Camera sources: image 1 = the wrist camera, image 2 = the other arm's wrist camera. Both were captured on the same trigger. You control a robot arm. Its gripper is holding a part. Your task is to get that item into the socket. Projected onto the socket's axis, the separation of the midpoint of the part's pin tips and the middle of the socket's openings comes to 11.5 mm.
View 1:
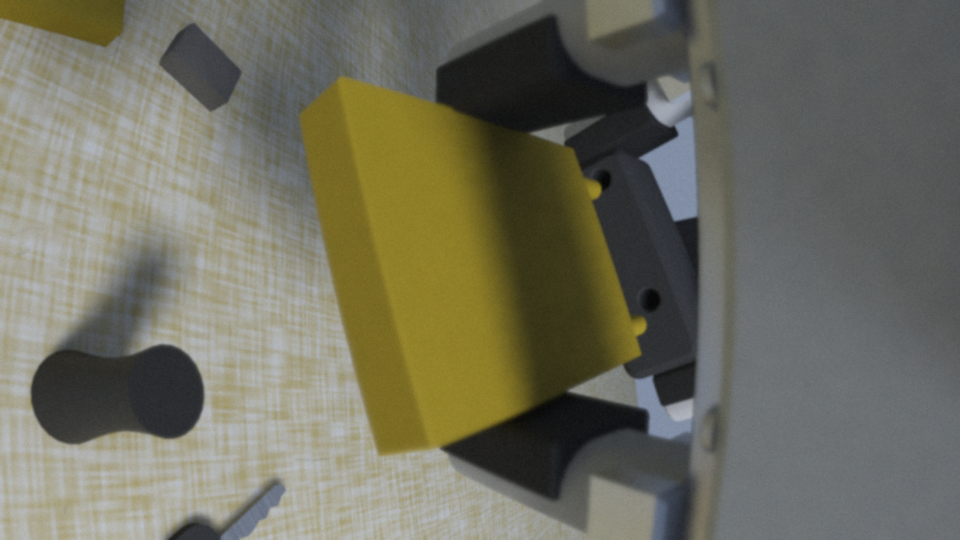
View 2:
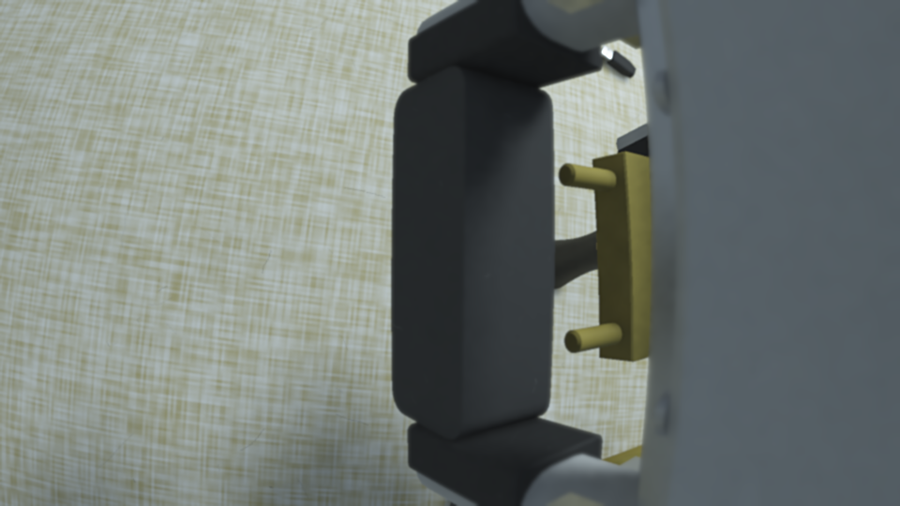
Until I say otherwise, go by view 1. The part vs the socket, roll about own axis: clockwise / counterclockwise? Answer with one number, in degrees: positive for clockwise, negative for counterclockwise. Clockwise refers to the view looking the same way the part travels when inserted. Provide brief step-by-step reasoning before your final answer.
Across its tip, its midline runs from (589, 181) to (640, 333)
Matched to the socket, that would run from (586, 183) to (644, 332)
So it's rolled about 3° clockwise
So: 3
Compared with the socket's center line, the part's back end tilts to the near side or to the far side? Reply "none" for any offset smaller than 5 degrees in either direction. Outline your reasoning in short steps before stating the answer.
If it were straight, the part would be seen about 22° from end-on
It's seen about 22° from end-on
Its back end leans 22 - 22 = 0°
So: none
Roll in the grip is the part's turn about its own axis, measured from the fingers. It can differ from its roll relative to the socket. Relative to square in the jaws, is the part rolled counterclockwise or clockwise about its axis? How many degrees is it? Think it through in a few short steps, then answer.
Across its tip, its midline runs from (589, 181) to (640, 333)
Square in the fingers, that would run from (614, 174) to (615, 336)
So it's rolled about 19° counterclockwise
So: 19 degrees counterclockwise
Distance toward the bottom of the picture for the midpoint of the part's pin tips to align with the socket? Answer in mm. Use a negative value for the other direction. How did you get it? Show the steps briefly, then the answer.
Tip at (615, 255), socket at (624, 238)
Gap along the axis ≈ 11.5 mm
Pushed straight in, it lands at (631, 255)
Its miss has a component of 17.5 px toward the bottom of the picture
Scale that way ≈ 3.81 px/mm
Offset = 17.5 / 3.81 = 4.6 mm
So: -4.6
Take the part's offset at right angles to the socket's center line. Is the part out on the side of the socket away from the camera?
No
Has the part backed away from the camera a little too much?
No
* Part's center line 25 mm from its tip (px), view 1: (568, 256)
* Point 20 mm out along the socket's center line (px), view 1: (594, 235)
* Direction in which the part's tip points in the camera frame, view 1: [0.60, -0.03, 0.80]
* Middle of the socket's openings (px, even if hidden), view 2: (528, 284)
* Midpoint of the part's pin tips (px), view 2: (568, 257)
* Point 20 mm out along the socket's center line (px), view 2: (594, 281)
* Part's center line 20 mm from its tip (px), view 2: (624, 257)
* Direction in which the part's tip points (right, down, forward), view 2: [-0.82, 0.00, -0.57]
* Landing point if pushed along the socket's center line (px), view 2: (528, 258)
